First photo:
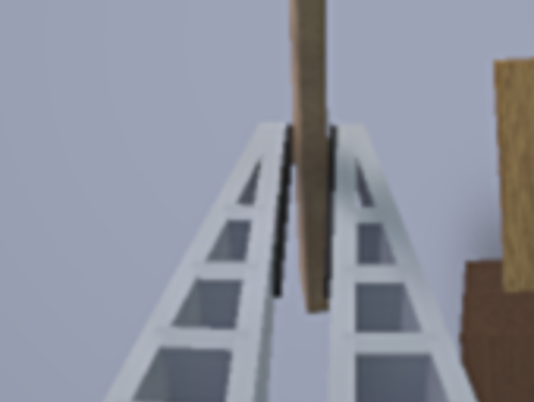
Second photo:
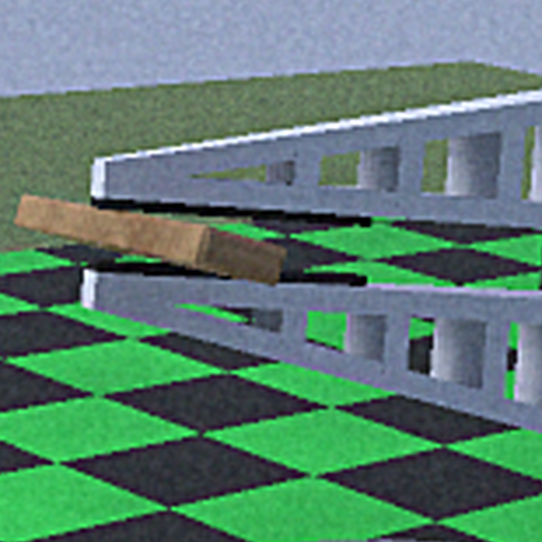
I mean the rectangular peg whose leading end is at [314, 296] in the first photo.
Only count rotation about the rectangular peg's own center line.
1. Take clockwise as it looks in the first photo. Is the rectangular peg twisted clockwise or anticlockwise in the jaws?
anticlockwise
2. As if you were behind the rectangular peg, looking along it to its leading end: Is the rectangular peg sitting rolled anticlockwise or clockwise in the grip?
anticlockwise
